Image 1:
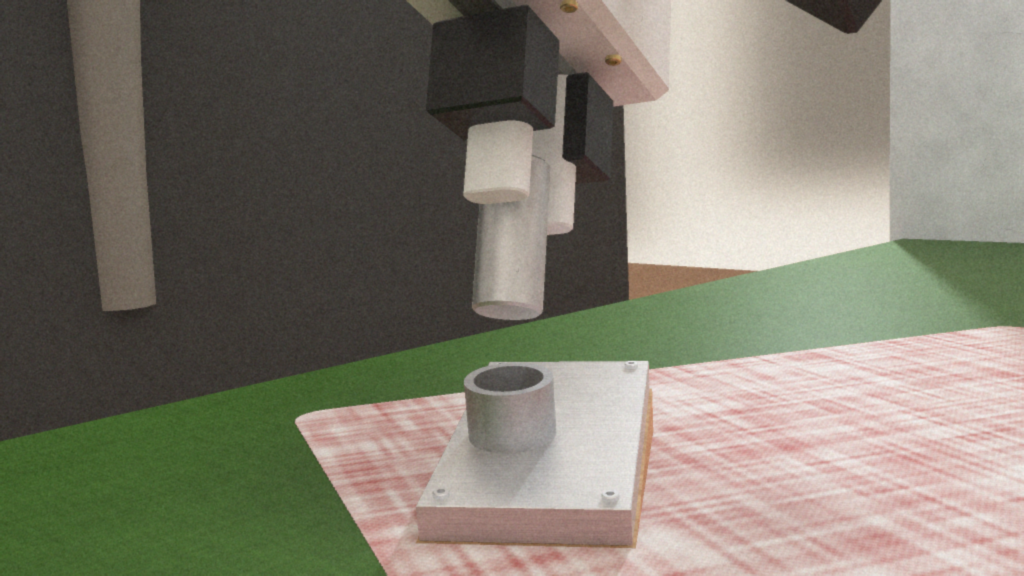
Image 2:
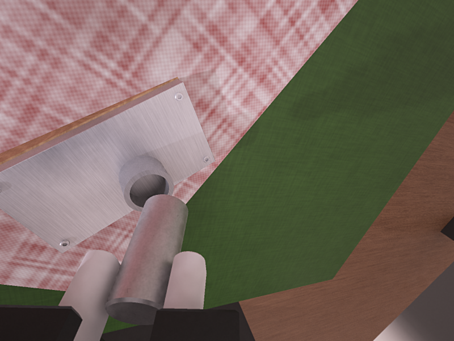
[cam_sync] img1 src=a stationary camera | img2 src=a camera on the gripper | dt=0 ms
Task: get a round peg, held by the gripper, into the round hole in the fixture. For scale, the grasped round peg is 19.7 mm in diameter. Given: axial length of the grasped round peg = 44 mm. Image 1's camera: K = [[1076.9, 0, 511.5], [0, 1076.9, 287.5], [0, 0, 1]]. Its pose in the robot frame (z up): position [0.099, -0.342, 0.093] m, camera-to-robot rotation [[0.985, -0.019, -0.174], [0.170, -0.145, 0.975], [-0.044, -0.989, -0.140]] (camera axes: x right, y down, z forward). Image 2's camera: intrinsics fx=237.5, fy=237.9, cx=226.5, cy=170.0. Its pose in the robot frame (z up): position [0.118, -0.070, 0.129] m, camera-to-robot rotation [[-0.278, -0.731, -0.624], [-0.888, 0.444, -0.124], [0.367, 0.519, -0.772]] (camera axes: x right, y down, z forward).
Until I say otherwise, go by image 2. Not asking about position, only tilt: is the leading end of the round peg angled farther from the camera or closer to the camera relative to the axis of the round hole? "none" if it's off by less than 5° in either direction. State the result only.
none

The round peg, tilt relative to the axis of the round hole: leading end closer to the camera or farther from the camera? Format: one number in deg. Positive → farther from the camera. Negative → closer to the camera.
-1

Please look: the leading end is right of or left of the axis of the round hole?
right

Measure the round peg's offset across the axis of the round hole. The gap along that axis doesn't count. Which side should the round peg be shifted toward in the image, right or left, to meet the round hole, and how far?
Left, 3.4 mm

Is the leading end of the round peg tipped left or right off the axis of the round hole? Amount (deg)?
right, 32°

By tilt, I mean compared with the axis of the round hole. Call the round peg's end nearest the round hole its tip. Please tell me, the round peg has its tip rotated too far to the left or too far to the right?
Too far to the right.

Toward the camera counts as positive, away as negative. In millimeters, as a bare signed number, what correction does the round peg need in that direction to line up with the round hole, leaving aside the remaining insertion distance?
-2.0

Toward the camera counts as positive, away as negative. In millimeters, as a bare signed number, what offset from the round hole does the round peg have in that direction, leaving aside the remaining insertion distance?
2.0
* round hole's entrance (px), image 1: (508, 378)
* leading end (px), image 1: (507, 312)
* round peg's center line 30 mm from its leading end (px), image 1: (513, 210)
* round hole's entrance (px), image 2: (150, 191)
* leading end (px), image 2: (167, 208)
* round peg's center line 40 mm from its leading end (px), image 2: (140, 300)
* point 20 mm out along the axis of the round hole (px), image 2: (161, 213)
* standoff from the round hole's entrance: 21.0 mm
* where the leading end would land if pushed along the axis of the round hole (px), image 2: (154, 185)
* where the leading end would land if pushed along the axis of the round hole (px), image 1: (512, 382)
